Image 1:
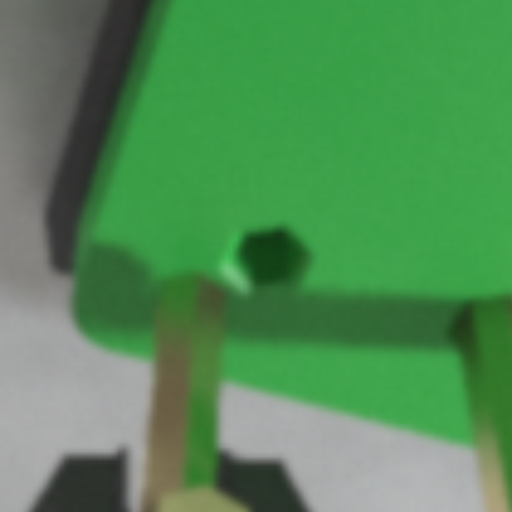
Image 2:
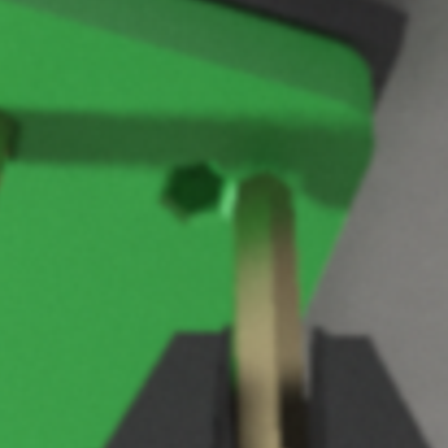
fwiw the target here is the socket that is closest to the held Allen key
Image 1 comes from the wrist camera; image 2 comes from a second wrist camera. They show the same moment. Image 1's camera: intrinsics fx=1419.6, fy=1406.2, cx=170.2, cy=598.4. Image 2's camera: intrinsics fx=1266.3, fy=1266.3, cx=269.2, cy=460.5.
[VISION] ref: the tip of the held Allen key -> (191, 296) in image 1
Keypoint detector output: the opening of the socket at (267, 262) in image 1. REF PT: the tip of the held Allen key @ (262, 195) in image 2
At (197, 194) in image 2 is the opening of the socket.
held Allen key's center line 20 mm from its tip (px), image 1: (182, 408)
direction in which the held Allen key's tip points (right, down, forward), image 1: [0.06, -0.76, 0.65]
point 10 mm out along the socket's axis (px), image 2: (194, 238)
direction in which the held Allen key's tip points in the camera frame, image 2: [-0.02, -0.72, 0.69]
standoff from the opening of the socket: 3.7 mm
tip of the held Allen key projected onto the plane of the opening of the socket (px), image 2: (262, 180)
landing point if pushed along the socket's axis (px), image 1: (191, 277)
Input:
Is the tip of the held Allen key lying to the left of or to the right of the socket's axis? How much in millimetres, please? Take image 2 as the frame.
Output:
8.8 mm right
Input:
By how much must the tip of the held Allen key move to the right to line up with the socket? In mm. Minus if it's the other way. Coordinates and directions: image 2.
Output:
-8.8
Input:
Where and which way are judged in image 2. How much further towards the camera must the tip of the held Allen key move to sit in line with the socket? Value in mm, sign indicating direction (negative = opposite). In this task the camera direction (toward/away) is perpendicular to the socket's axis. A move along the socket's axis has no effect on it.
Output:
-2.9
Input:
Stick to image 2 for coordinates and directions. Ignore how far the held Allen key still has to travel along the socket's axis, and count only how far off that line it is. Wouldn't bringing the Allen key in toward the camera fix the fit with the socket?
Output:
No
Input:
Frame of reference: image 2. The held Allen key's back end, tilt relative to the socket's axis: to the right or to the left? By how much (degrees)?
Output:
2° right
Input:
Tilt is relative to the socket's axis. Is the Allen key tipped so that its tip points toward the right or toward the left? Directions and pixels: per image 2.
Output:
Its tip points toward the left.
